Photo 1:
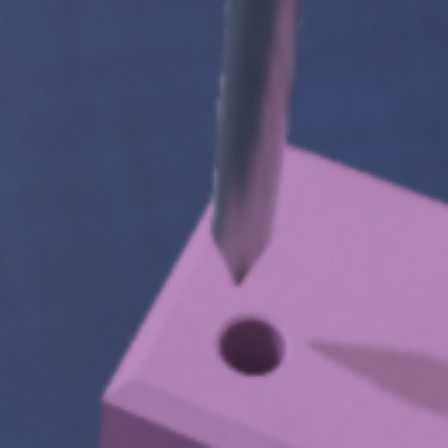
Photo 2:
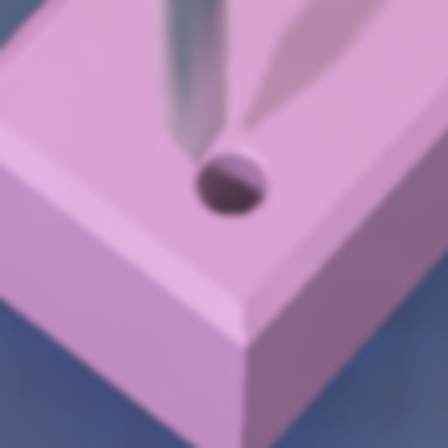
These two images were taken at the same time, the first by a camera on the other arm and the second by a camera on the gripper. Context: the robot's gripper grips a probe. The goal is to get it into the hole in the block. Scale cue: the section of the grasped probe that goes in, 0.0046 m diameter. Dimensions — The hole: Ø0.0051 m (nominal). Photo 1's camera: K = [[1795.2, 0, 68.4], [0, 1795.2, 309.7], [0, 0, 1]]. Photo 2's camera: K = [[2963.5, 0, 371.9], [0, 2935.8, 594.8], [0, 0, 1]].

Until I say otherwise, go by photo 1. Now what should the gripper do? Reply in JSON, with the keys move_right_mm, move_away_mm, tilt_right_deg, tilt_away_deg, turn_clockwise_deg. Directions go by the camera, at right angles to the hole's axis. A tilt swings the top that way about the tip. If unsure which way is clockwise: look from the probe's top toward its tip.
{"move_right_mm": 1.9, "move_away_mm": -2.1, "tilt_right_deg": 1, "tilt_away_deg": 0, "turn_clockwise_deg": 0}
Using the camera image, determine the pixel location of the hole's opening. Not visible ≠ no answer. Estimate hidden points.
[253, 344]
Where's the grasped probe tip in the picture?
[237, 282]
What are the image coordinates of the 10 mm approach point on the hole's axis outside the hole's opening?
[264, 273]
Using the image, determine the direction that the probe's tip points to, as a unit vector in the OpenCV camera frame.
[0.03, 0.53, 0.85]
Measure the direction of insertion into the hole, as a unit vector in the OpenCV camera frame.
[0.01, 0.53, 0.85]
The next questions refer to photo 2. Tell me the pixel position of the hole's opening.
[232, 182]
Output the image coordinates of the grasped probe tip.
[194, 160]
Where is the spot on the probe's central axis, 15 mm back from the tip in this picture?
[193, 56]
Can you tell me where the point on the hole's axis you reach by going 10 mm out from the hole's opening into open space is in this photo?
[234, 115]
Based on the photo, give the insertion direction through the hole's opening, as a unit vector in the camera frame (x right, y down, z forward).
[-0.06, 0.33, 0.94]
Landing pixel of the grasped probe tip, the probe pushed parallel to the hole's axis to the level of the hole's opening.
[194, 193]
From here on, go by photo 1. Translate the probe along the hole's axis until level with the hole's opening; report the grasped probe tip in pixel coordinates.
[232, 318]
